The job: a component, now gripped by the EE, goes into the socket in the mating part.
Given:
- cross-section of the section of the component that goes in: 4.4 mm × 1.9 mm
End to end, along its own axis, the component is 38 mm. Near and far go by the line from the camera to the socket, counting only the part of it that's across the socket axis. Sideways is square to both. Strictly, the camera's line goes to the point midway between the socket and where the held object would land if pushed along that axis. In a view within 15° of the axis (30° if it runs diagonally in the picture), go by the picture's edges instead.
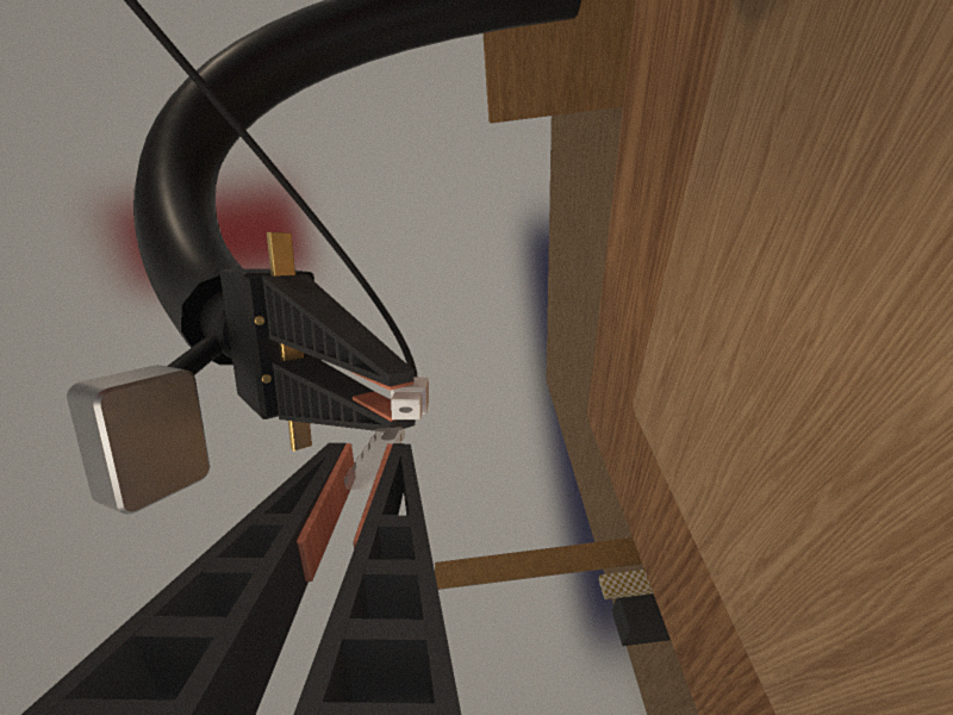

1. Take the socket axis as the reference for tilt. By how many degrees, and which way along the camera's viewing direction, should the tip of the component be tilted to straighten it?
2° toward the camera
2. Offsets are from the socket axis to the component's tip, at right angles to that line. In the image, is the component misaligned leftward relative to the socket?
Yes
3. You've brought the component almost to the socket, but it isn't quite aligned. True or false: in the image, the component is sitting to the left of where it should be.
True
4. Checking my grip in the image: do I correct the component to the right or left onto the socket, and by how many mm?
Right, 2 mm
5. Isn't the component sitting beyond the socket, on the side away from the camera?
Yes
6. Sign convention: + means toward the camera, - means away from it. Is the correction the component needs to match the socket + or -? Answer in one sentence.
The correction is +.
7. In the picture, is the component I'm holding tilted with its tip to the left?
No
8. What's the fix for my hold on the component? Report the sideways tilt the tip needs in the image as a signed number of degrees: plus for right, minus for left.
-4°
